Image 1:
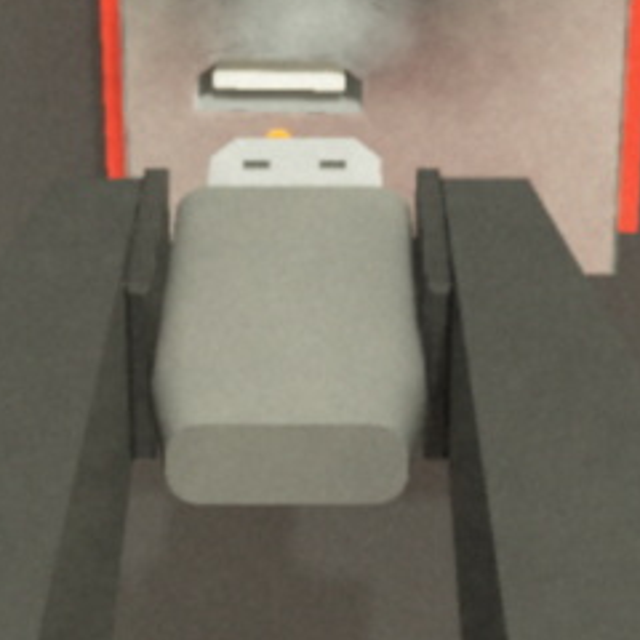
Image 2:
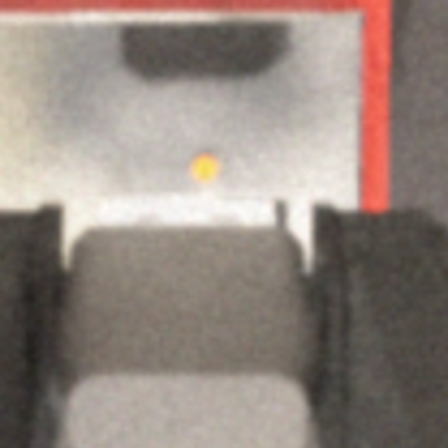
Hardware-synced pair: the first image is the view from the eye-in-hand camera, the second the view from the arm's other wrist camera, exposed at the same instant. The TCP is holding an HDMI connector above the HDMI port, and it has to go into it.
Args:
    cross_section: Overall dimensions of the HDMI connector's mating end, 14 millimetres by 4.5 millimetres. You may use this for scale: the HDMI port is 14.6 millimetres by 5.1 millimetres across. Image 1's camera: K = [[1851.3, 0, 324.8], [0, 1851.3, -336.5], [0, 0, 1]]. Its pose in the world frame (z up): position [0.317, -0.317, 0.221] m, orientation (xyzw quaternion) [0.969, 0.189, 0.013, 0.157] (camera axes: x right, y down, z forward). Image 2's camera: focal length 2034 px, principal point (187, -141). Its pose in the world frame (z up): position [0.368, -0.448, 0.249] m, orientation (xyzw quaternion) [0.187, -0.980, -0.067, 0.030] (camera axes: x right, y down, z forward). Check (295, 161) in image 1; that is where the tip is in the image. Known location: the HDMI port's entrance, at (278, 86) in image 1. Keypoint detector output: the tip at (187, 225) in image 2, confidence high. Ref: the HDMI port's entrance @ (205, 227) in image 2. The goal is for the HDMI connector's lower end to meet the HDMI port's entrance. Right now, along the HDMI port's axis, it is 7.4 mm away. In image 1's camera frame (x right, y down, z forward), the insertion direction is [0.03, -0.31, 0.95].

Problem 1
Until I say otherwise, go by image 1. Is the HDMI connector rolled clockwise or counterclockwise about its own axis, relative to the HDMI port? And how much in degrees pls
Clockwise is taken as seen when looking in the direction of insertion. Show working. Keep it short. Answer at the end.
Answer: Across its tip, its midline runs from (211, 161) to (379, 161)
Matched to the HDMI port, that would run from (211, 161) to (379, 161)
So it's rolled about 0°
Answer: 0°
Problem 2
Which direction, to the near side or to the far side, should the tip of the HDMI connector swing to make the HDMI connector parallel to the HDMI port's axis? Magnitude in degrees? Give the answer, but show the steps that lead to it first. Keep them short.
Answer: If it were straight, the HDMI connector would be seen about 33° from end-on
It's seen about 31° from end-on
Its tail end leans 33 - 31 = 2° to the near side, so its tip points to the far side
Answer: near side, 2°
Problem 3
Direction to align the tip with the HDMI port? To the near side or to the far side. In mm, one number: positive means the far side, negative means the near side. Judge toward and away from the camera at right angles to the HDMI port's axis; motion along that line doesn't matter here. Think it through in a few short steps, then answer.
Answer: Image 1: tip at (295, 161), HDMI port at (278, 86)
Image 2: tip at (187, 225), HDMI port at (205, 227)
Let g be the gap along the axis, d the offset away from image 1's camera, and s the offset to the right in image 1
s ≈ 2.1 mm
In image 1 it looks 5.9 mm out along the axis: 0.52 g + 0.86 d - 0.01 s = 5.9
In image 2 it looks -0.4 mm out along the axis: 0.32 g - 0.92 d - 0.21 s = -0.4
Solving: g = 7.3 mm, d = 2.5 mm
Answer: -2.5
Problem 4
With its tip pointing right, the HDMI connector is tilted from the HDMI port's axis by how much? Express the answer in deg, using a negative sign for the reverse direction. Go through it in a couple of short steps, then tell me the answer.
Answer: Tip at (295, 161)
30 mm back along its center line: (288, 400)
If it were straight, that would be at (273, 411)
The difference has a component of 13.7 px right
At about 14.79 px/mm, that's 13.7 / 14.79 = 0.9 mm
Its tail end leans asin(0.9 / 30) = 2° that way, so its tip points left
Answer: -2
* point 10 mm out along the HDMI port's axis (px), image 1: (271, 150)
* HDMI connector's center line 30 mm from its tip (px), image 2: (187, 379)
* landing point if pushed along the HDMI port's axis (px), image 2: (184, 198)
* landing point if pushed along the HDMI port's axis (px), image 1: (299, 113)
